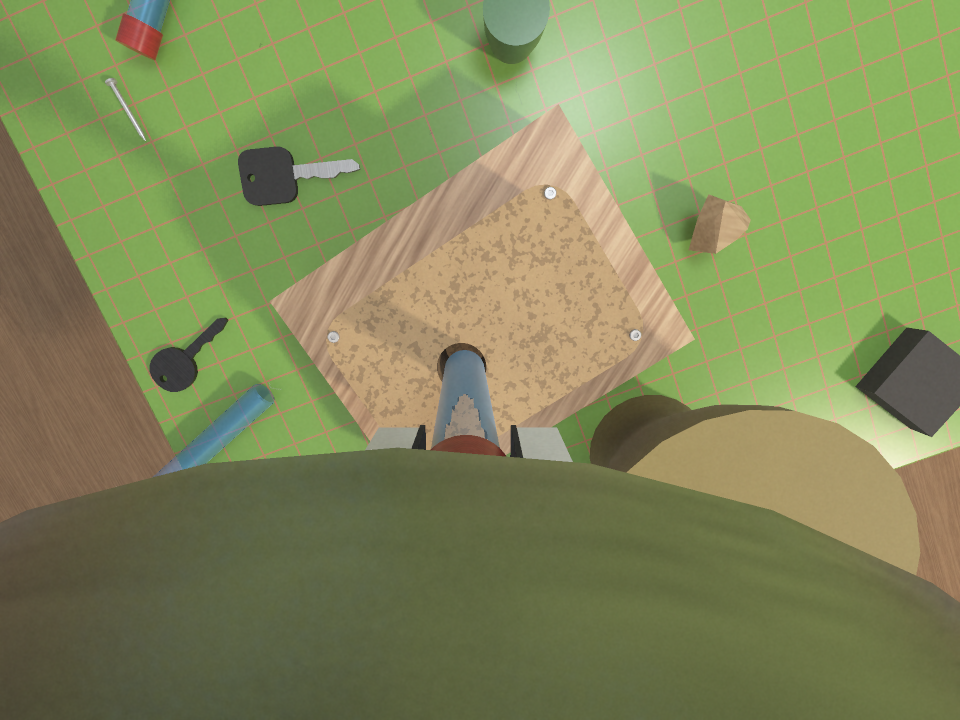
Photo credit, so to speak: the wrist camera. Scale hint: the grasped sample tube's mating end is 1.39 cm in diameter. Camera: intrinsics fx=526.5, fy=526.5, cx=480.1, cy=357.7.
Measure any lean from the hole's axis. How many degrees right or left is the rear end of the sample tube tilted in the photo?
1.8° right.

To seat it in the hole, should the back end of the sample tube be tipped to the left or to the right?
left

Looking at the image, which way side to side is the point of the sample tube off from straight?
Left

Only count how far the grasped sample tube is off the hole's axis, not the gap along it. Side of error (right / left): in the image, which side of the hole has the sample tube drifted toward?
Right

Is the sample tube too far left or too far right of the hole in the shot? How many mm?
Right, 1.2 mm
